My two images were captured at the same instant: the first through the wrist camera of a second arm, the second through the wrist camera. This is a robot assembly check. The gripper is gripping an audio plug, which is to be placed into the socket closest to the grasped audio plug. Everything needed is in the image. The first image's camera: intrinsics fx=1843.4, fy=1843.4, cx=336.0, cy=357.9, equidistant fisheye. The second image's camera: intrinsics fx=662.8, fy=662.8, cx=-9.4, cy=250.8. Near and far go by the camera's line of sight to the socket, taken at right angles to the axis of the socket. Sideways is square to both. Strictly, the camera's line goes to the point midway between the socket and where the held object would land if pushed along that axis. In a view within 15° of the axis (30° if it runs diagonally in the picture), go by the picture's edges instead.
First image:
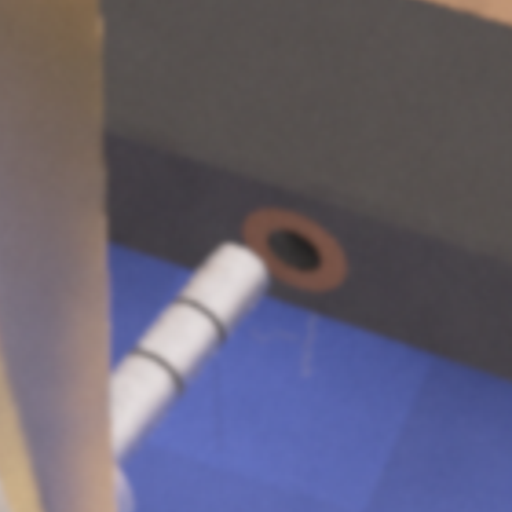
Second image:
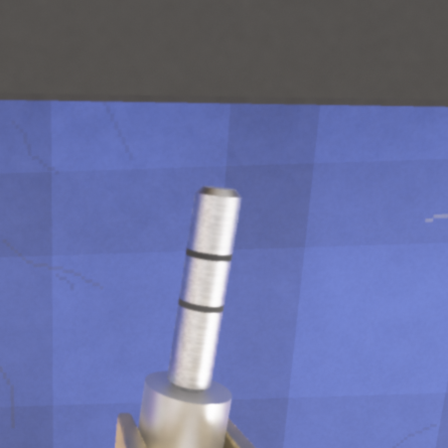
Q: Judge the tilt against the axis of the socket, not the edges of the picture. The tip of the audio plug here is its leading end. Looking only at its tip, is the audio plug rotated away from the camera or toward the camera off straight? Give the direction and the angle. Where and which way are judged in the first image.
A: Away from the camera, 3°
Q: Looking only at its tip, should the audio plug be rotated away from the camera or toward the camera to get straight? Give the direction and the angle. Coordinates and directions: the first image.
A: Toward the camera, 3°
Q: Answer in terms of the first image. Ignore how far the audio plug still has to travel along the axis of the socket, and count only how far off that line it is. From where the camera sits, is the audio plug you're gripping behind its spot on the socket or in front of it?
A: In front
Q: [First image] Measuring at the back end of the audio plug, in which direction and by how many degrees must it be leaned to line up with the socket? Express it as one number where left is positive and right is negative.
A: -6°
